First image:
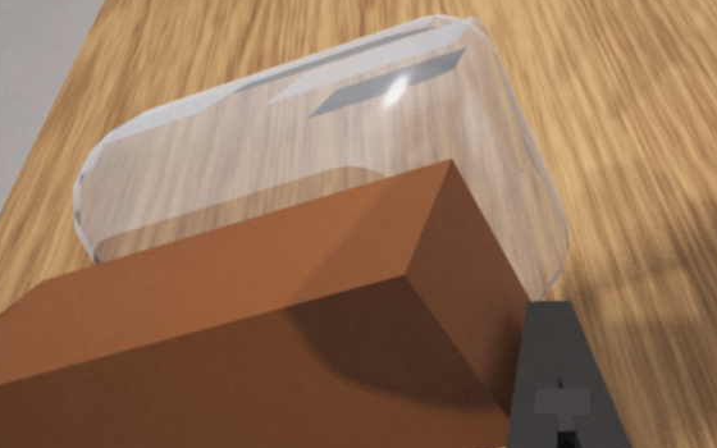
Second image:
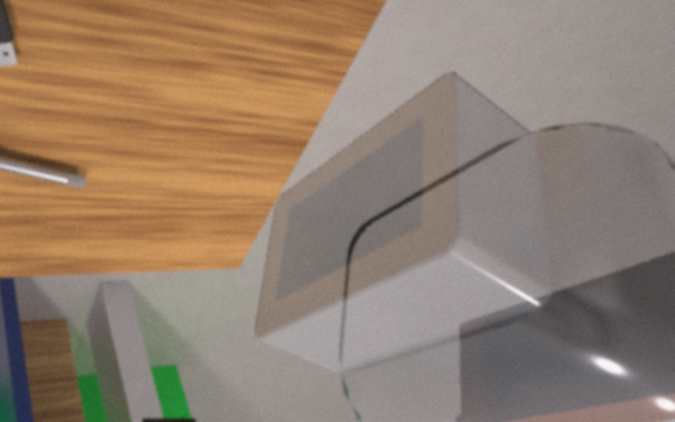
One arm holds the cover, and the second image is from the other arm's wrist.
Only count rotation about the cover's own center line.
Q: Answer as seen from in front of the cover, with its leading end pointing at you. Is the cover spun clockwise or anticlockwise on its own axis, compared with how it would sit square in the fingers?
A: Clockwise

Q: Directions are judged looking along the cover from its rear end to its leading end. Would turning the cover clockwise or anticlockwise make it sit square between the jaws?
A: Clockwise
